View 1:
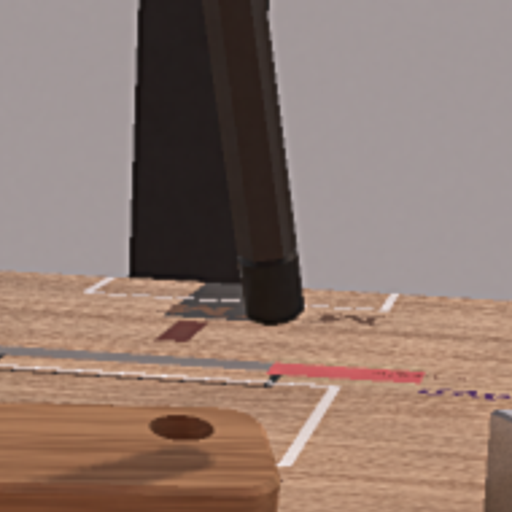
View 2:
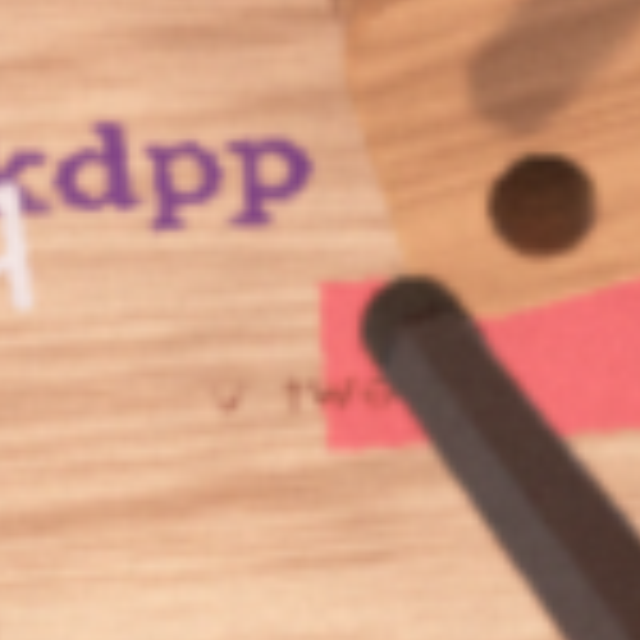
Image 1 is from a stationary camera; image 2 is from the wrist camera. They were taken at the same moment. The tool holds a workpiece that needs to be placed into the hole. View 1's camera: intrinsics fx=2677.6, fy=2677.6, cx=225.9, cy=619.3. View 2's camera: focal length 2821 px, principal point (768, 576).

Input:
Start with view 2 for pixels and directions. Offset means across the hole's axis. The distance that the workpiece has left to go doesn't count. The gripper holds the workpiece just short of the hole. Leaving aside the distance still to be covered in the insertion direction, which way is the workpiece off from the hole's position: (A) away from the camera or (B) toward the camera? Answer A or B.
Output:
A
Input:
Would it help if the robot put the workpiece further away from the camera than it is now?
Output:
No
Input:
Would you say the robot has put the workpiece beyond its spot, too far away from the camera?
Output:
Yes
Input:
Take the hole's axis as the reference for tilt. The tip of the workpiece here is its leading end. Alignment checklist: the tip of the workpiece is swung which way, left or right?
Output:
left
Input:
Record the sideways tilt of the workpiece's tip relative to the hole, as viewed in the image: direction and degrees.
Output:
Left, 12°
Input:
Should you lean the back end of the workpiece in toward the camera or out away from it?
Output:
away
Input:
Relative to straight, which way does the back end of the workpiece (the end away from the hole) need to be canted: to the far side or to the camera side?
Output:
Far side
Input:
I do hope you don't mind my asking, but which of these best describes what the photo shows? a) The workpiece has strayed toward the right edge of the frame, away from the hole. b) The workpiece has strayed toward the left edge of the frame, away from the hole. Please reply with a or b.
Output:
b
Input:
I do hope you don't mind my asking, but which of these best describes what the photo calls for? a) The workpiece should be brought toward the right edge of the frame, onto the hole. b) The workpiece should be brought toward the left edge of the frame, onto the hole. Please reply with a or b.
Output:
a
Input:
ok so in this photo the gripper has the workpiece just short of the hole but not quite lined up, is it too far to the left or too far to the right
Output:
too far to the left
